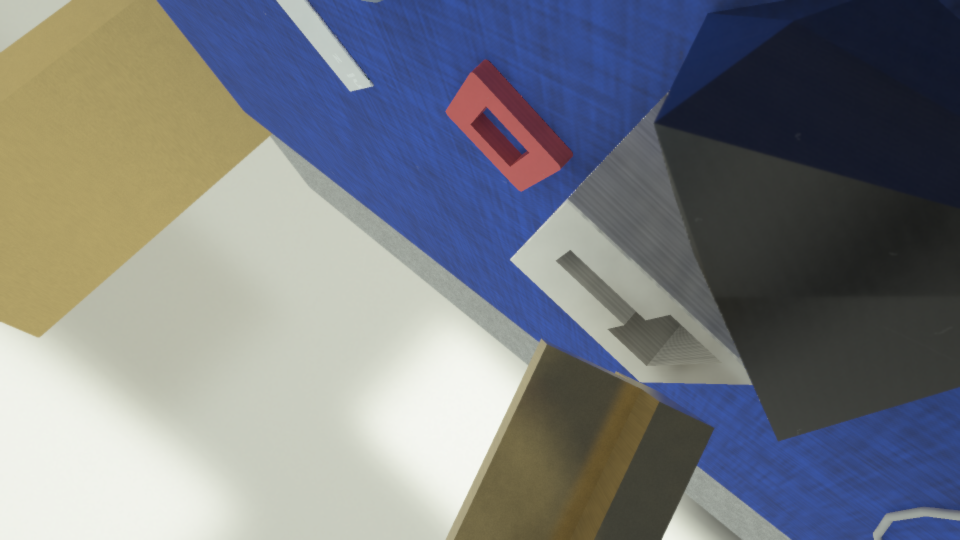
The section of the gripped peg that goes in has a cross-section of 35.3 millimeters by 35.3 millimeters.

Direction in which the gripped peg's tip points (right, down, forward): [0.43, -0.90, 0.01]

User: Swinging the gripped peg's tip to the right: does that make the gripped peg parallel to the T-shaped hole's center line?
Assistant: Yes

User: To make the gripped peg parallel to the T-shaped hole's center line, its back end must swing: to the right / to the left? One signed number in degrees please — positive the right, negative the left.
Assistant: -14.3
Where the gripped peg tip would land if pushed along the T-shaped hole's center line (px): (647,333)
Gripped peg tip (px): (613,374)
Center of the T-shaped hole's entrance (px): (620,309)

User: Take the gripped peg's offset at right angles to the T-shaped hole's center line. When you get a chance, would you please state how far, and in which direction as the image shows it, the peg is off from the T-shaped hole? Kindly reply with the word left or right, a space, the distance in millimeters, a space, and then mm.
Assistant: right 8 mm

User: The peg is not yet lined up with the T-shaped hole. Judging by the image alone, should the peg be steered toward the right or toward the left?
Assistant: Toward the left
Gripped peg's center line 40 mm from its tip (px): (538,532)

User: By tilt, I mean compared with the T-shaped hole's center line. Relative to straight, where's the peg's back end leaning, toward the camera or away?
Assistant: It's leaning away from the camera.

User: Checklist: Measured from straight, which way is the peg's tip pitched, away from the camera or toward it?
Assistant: The tip is pitched 16.5° toward the camera.

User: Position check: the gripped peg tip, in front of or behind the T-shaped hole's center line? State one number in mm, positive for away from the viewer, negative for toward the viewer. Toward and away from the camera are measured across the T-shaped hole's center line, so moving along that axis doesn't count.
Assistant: +1

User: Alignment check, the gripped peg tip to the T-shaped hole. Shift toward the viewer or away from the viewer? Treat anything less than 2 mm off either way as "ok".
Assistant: ok
